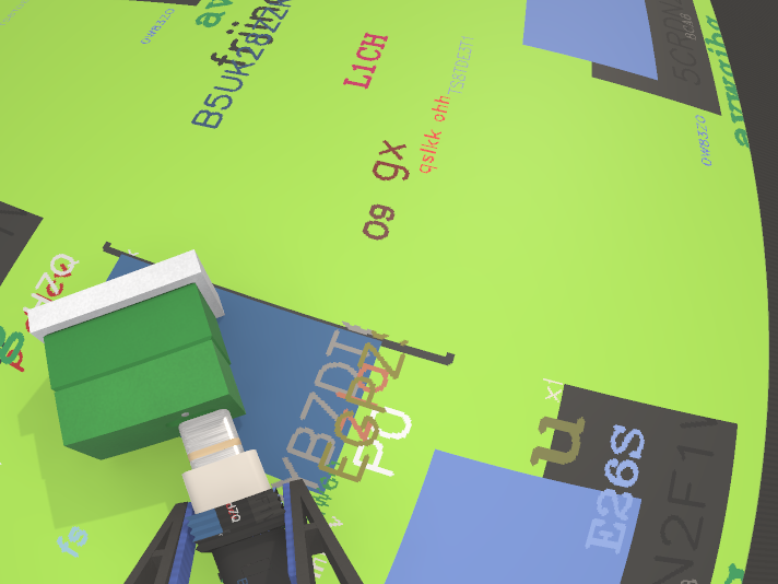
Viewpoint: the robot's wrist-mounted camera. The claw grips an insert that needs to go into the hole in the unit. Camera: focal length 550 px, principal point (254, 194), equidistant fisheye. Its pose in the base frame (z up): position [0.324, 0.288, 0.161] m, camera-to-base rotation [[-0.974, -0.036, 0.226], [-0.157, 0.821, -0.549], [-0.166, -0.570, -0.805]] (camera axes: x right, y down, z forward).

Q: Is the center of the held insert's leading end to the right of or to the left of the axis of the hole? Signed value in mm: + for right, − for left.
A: +3

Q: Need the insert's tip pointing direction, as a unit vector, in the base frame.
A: [0.49, -0.87, 0.00]

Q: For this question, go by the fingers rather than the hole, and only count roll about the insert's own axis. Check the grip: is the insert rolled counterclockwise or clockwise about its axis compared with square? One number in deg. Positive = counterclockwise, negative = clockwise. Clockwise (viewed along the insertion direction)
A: -5

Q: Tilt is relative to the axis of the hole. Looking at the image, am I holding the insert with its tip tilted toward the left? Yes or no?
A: Yes

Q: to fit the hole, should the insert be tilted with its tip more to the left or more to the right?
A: right

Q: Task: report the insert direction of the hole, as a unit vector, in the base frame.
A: [0.46, -0.89, 0.00]

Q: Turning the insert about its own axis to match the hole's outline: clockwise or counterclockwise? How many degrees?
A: counterclockwise, 6 deg

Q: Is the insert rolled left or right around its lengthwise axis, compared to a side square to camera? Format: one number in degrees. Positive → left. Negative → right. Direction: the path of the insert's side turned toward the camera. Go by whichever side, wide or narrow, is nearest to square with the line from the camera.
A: +4

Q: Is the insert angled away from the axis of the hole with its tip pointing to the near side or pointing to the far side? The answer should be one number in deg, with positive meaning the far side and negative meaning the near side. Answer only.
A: 0

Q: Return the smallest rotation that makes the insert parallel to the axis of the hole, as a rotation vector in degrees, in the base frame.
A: [0, 0, -2]
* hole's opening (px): (190, 418)
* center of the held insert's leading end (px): (203, 417)
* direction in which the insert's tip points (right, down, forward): [-0.34, -0.73, 0.59]

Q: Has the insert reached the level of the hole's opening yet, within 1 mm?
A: yes
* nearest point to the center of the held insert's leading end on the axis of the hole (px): (191, 421)
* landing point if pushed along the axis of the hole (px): (202, 415)
